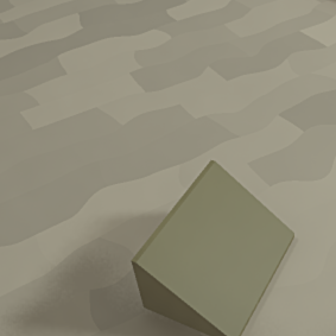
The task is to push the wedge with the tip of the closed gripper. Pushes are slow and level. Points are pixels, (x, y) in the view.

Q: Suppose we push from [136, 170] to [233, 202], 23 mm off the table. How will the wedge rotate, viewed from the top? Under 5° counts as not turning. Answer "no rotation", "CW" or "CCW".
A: CW
